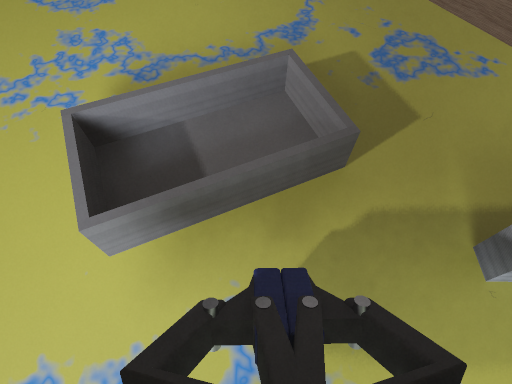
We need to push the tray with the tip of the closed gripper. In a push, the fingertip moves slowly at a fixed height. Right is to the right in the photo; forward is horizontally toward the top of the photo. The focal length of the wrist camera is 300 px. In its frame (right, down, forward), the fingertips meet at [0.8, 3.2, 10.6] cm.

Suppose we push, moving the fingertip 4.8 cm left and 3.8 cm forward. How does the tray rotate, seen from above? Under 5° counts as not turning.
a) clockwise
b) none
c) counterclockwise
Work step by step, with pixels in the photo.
The push goes from [279, 281] to [160, 190].
In the photo, it goes mostly left.
The center of mass is at [212, 145]. Projected to the push's height, it's at [211, 138].
The push's line passes below the center of mass.
Pushing left, below the center of mass, turns it clockwise.
Answer: a
